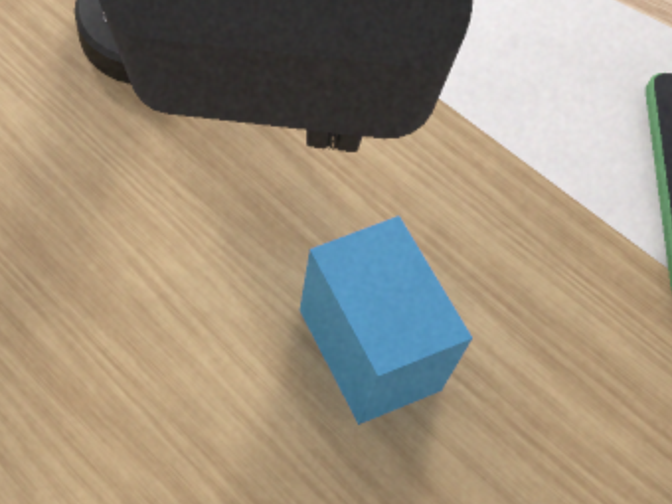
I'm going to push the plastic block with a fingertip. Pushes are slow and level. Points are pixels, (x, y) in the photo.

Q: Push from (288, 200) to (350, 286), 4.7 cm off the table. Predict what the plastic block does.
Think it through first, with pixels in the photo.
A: In the photo, it goes mostly down.
The center of mass is at (378, 322). Projected to the push's height, it's at (384, 306).
The push's line passes left of the center of mass.
Pushing down, left of the center of mass, turns it counterclockwise.
Answer: It slides, and turns counterclockwise by about 10° (seen from above).
